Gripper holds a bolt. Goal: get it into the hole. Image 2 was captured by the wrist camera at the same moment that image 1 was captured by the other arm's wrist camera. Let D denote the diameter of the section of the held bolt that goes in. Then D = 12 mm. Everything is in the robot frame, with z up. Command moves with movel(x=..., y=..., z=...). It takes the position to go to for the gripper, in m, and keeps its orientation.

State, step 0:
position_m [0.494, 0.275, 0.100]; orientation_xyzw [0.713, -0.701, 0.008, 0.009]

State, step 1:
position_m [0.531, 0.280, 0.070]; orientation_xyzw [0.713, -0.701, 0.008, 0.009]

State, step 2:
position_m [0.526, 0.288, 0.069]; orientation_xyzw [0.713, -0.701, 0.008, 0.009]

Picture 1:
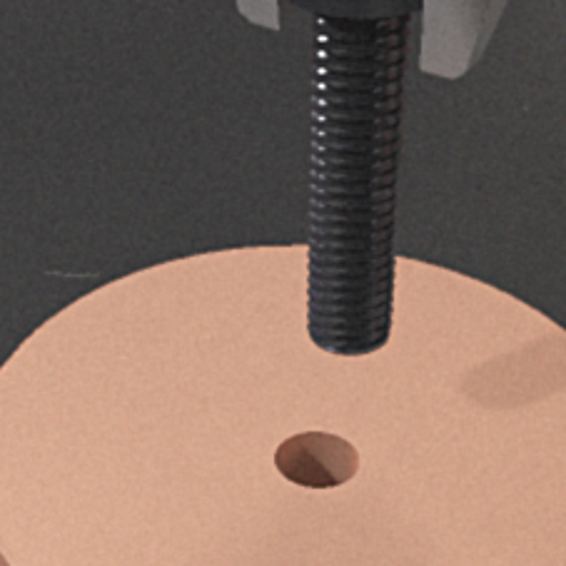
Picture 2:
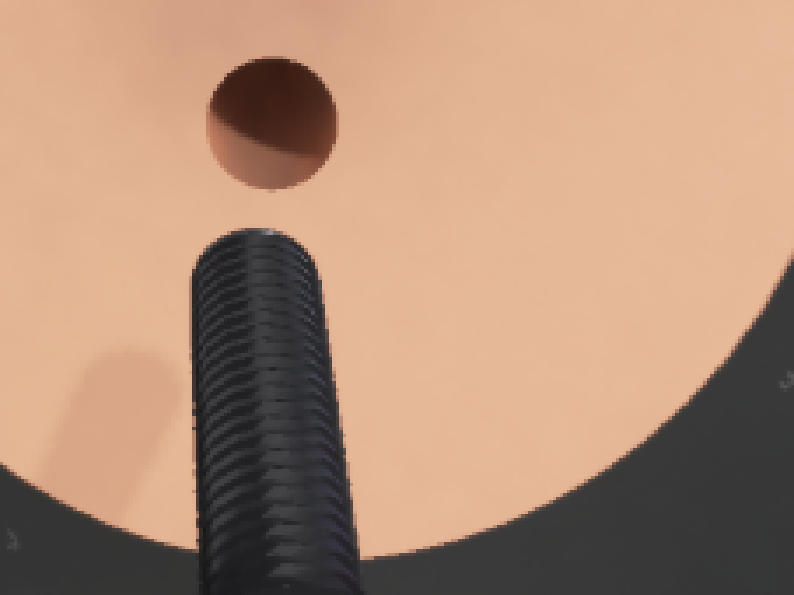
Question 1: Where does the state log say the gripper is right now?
[0.526, 0.288, 0.069]
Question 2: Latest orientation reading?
[0.713, -0.701, 0.008, 0.009]
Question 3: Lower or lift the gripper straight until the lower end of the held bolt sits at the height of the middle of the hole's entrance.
movel(x=0.526, y=0.288, z=0.047)
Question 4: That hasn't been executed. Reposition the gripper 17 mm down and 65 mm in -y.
movel(x=0.526, y=0.223, z=0.052)
